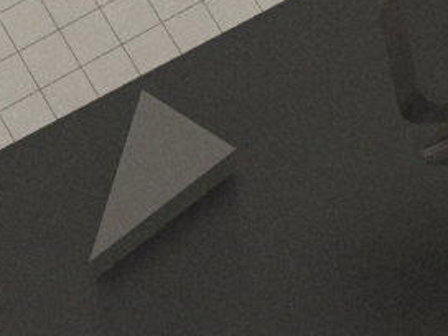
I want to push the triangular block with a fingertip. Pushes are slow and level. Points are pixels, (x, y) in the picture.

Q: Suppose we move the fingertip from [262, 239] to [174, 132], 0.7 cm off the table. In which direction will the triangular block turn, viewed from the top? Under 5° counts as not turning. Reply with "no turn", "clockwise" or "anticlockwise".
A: anticlockwise
